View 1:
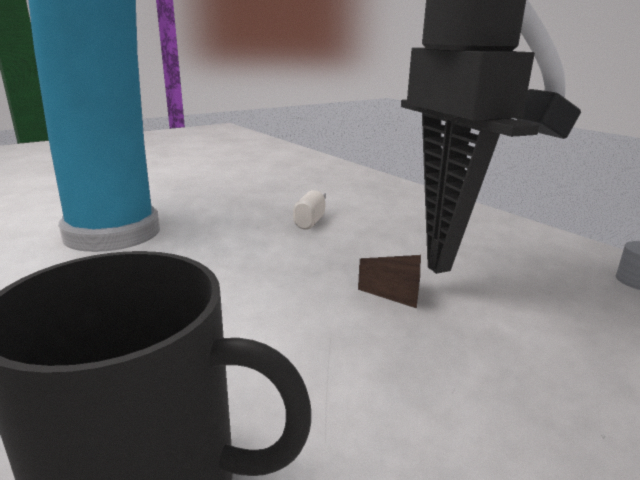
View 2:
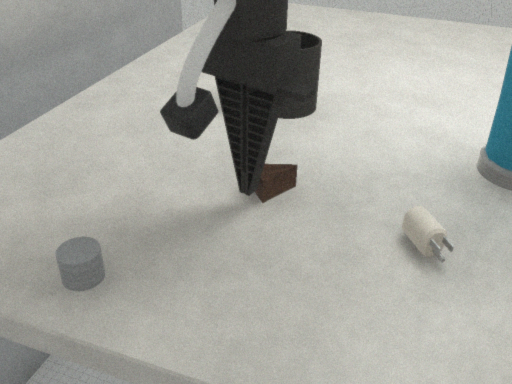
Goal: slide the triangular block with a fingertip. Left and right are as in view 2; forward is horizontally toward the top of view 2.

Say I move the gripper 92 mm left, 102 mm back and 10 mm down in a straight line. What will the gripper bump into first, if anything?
Nothing
